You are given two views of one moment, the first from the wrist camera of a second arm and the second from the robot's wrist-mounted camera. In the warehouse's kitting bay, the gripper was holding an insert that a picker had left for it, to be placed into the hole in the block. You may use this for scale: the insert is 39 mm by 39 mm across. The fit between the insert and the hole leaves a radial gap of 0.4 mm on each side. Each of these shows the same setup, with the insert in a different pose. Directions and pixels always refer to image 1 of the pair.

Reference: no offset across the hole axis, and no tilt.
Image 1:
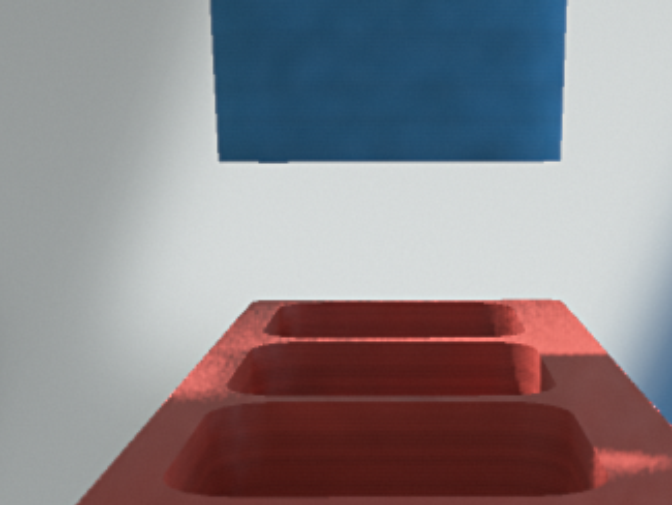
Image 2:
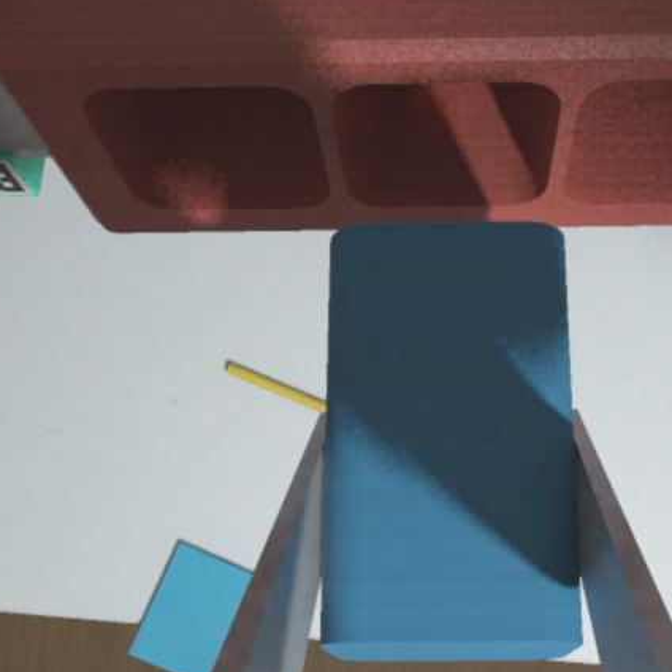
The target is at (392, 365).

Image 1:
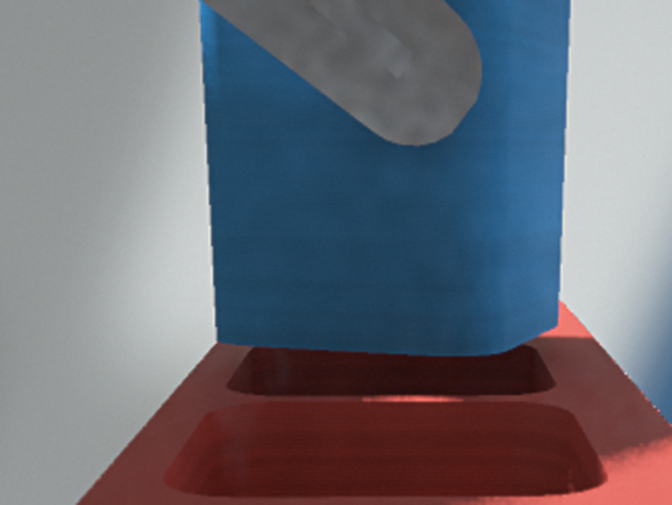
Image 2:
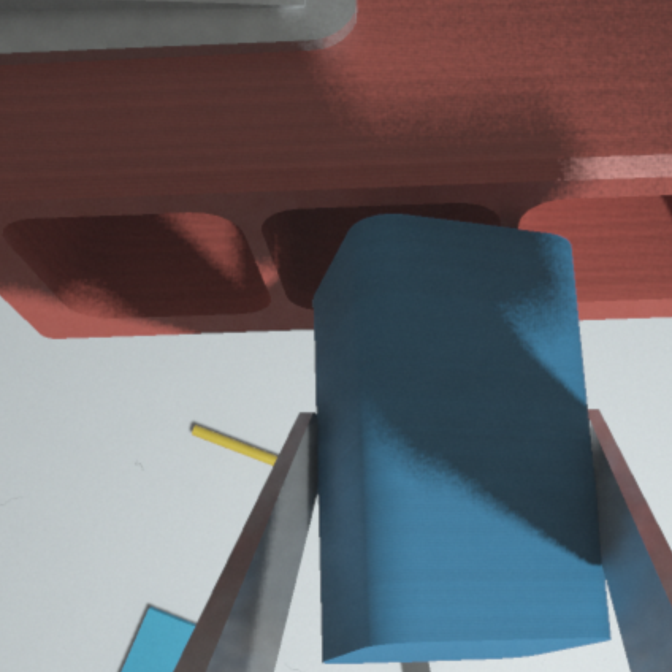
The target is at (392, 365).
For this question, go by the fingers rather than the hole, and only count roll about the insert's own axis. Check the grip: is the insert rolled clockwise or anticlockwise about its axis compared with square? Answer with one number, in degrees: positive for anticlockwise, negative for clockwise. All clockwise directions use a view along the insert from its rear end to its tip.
-20.5

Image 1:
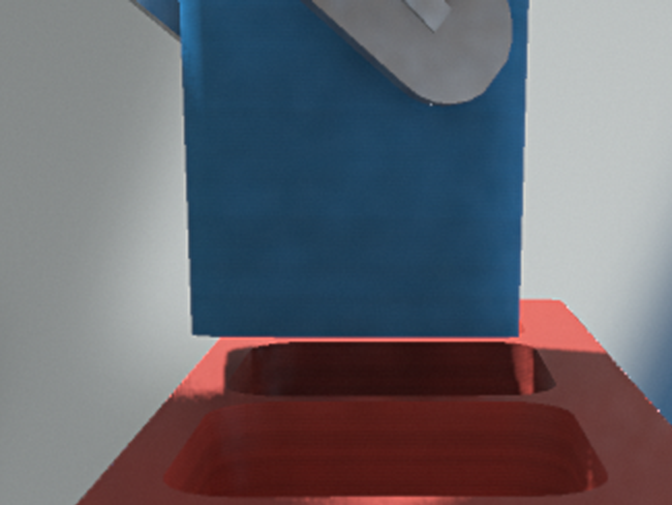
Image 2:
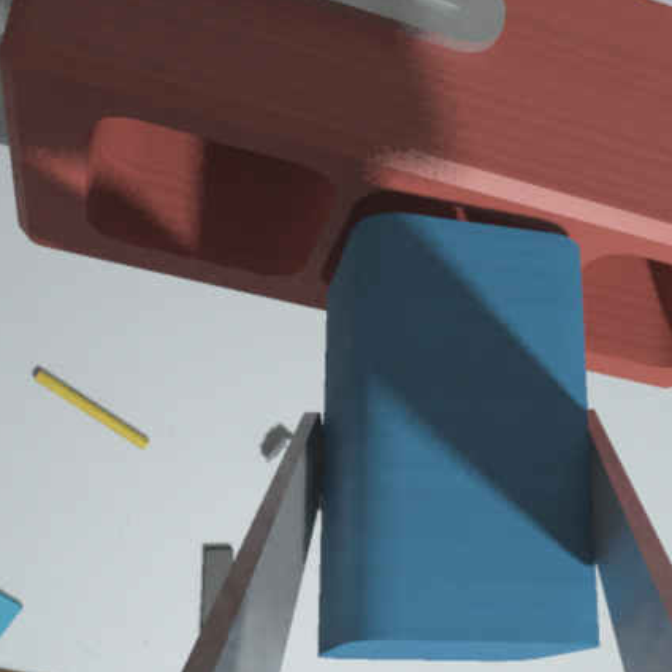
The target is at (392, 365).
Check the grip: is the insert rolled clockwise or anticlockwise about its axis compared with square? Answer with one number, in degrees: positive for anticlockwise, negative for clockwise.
-16.7

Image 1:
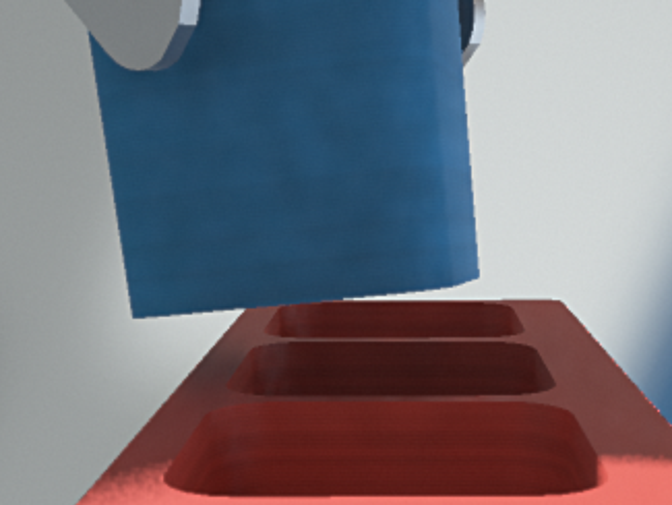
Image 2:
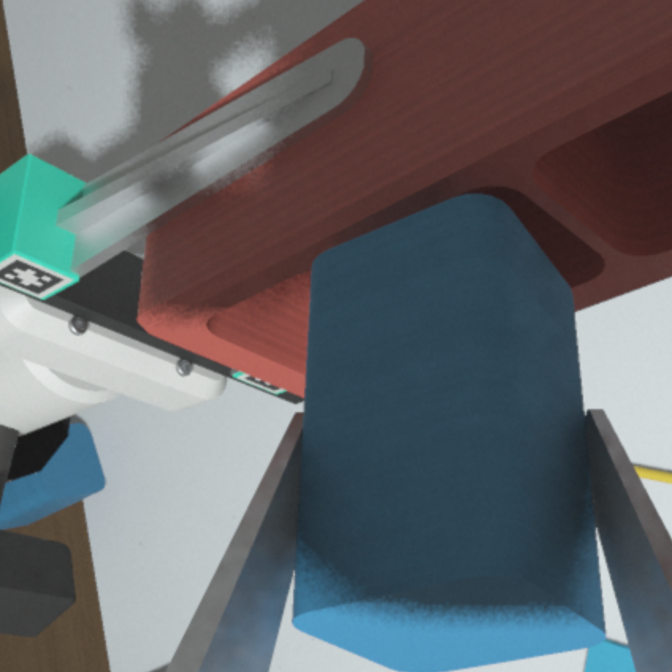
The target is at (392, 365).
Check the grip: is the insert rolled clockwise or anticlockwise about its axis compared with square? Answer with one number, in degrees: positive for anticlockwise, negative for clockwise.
29.3

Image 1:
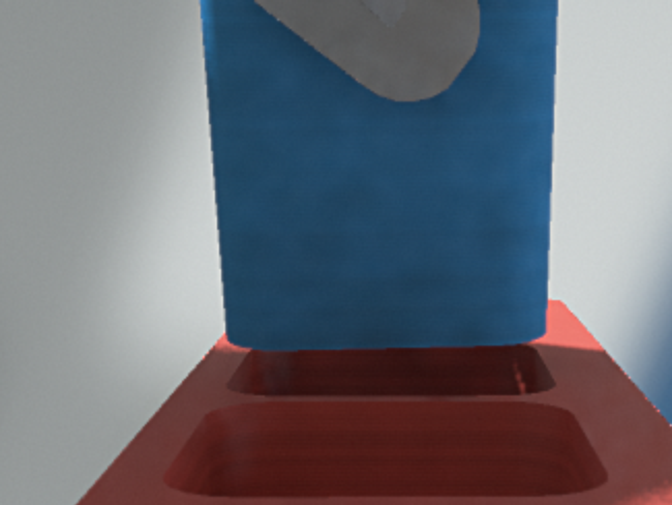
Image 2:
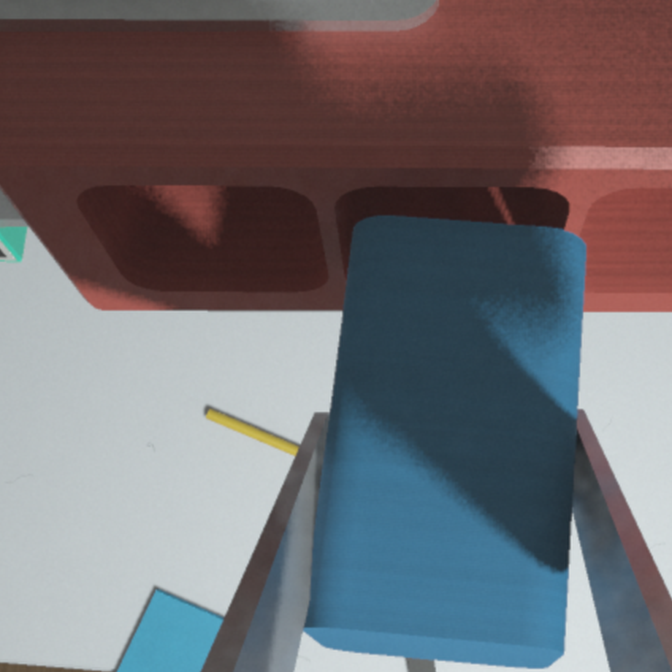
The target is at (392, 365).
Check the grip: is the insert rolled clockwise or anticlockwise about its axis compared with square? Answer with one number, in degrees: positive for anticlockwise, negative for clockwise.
0.0

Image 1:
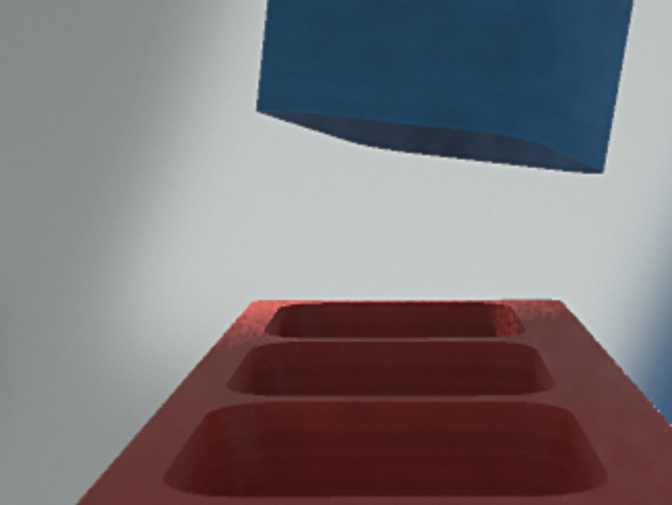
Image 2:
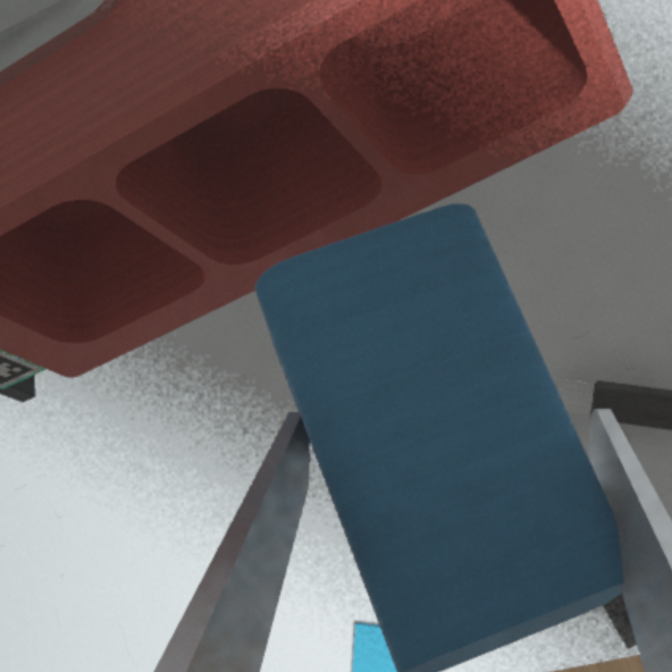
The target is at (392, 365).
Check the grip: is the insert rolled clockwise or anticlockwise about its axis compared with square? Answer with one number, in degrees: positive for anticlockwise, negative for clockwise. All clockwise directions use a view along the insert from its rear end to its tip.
-2.7
